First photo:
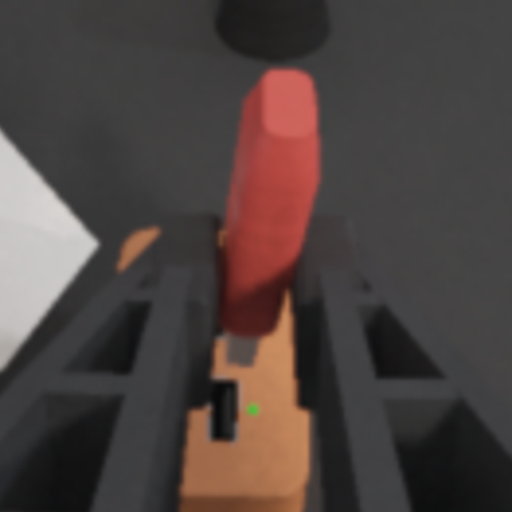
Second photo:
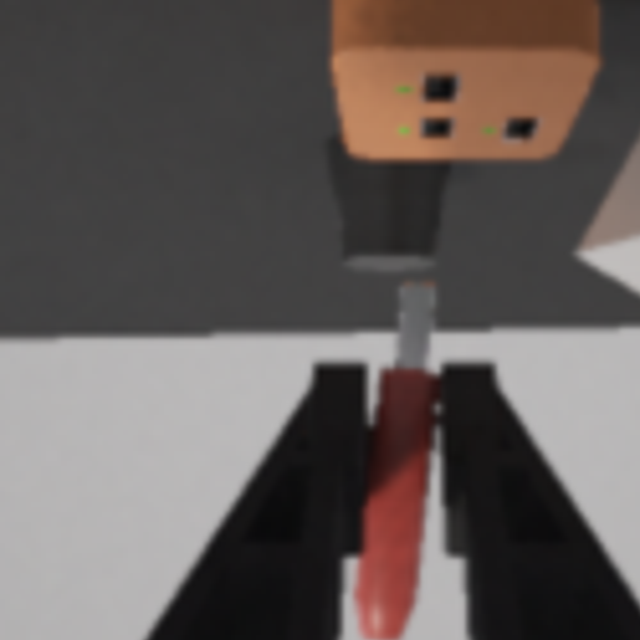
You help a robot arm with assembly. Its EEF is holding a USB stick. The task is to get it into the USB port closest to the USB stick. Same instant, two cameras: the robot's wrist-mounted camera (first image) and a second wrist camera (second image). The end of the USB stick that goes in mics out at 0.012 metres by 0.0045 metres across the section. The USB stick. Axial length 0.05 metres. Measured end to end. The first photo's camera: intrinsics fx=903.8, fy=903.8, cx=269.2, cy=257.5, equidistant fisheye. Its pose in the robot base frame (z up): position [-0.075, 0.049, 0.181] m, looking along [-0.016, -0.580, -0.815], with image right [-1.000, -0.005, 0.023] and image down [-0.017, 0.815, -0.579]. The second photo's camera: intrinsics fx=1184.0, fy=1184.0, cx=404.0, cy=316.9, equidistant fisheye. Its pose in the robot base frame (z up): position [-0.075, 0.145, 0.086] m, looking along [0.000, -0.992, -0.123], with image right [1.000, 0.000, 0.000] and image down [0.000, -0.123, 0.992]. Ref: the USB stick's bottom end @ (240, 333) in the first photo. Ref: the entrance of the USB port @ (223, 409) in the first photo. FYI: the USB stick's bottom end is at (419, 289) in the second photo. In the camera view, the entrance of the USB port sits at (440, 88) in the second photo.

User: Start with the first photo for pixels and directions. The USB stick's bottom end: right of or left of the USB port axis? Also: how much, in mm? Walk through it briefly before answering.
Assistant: Leading end at (240, 333), USB port at (223, 409)
Gap along the axis ≈ 30.6 mm
Pushed straight in, it lands at (241, 418)
Its miss has a component of 16.9 px right
Scale that way ≈ 5.46 px/mm
Offset = 16.9 / 5.46 = 3.1 mm
So: Right, 3.1 mm

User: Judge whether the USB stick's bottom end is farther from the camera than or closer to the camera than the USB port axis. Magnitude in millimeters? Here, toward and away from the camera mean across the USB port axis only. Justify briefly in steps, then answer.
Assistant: The first photo: leading end at (240, 333), USB port at (223, 409)
The second photo: leading end at (419, 289), USB port at (440, 88)
Let g be the gap along the axis, d the offset away from the first photo's camera, and s the offset to the right in the first photo
s ≈ 3.1 mm
In the first photo it looks 11.6 mm out along the axis: 0.44 g + 0.9 d - 0.02 s = 11.6
In the second photo it looks 28.5 mm out along the axis: 0.95 g + 0.31 d + 0.01 s = 28.5
Solving: g = 30.6 mm, d = -2.0 mm
So: Closer, 2.0 mm

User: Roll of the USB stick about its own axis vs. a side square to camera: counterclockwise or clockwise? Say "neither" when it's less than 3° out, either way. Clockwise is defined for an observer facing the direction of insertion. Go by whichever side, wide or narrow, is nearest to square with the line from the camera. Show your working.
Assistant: Across its leading end, its midline runs from (225, 332) to (254, 334)
Square to the camera, that would run from (225, 330) to (254, 336)
So it's rolled about 9° counterclockwise
So: Counterclockwise

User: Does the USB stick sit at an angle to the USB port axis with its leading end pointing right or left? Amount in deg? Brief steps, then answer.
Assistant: Leading end at (240, 333)
30 mm back along its center line: (265, 211)
If it were straight, that would be at (239, 211)
The difference has a component of 26.3 px right
At about 7.91 px/mm, that's 26.3 / 7.91 = 3.3 mm
Its rear end leans asin(3.3 / 30) = 6° that way, so its leading end points left
So: Left, 6°
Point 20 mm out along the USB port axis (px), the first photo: (221, 357)
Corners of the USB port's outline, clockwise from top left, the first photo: (211, 379), (238, 379), (236, 441), (208, 440)
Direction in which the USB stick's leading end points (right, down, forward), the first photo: [-0.13, 0.58, 0.80]
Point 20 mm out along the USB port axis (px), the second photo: (441, 219)
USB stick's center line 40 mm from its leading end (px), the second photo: (388, 570)
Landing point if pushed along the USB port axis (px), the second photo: (419, 84)
